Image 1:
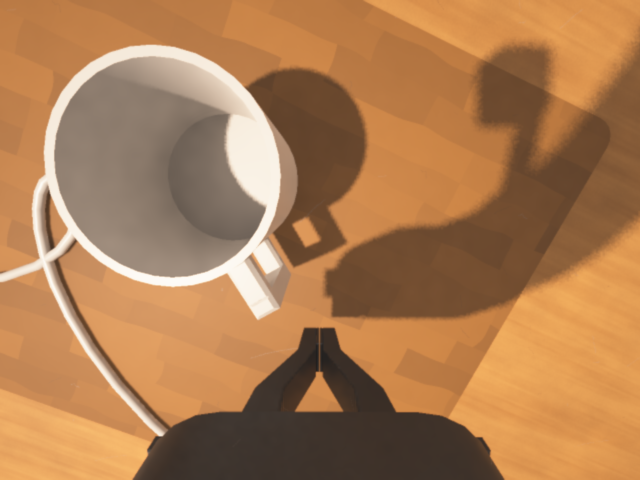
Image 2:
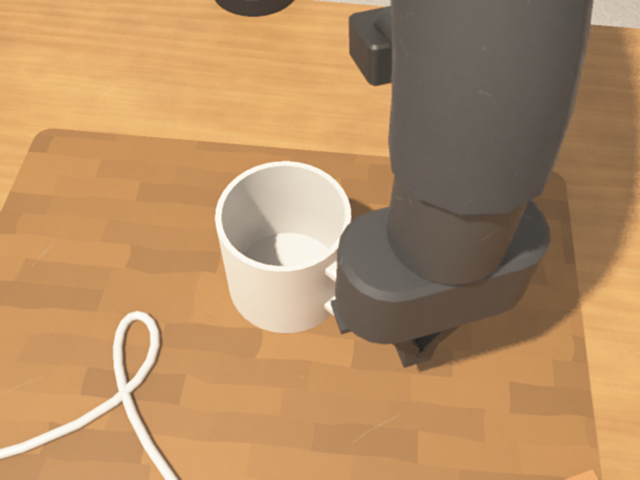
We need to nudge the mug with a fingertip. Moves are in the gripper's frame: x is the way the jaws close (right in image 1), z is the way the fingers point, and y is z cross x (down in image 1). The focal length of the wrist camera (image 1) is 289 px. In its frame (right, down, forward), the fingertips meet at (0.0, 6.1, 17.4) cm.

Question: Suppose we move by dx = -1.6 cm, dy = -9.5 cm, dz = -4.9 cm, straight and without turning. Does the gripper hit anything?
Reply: Yes.

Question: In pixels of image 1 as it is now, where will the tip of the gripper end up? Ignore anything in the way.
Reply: (277, 177)
